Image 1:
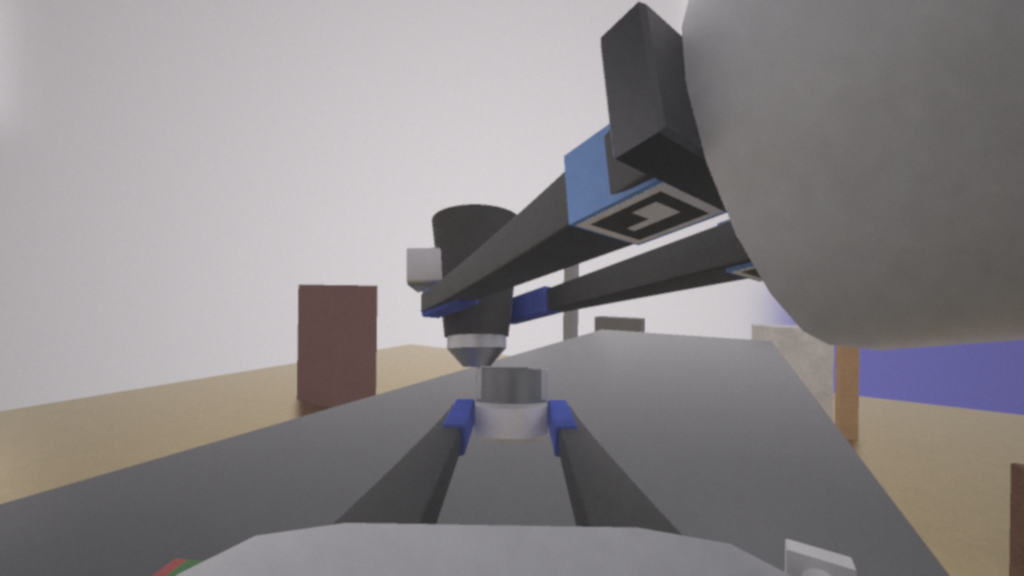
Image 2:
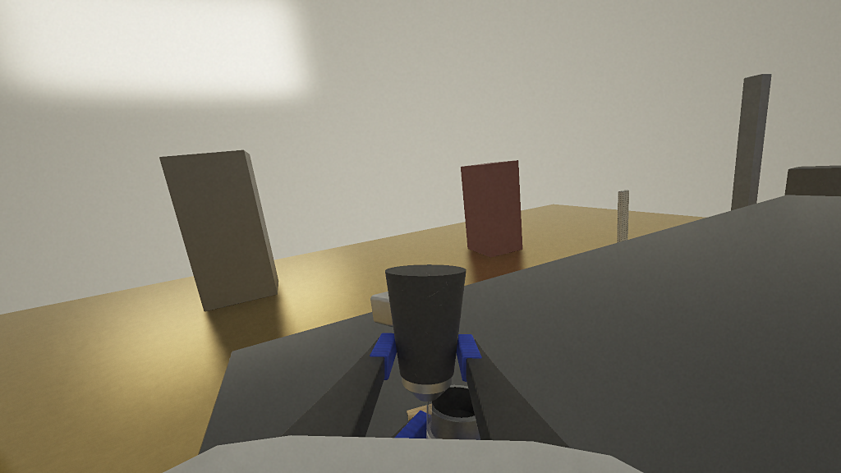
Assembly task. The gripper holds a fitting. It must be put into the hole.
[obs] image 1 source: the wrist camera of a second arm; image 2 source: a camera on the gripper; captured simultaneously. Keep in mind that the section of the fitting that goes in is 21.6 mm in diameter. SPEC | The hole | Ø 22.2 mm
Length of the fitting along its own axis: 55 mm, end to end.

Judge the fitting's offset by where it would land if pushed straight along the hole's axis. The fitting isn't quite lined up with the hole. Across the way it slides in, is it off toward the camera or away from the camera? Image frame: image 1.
toward
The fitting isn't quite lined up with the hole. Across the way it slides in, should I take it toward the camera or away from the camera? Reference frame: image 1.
away
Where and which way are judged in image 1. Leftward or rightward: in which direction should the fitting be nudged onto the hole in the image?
Rightward
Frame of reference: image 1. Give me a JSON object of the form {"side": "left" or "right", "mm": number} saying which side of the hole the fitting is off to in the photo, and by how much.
{"side": "left", "mm": 12.8}
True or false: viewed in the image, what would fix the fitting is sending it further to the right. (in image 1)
True
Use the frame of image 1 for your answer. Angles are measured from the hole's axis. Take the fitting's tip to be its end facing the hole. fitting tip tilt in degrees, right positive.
2
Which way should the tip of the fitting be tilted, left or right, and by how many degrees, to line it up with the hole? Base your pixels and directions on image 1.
Left, 2 degrees
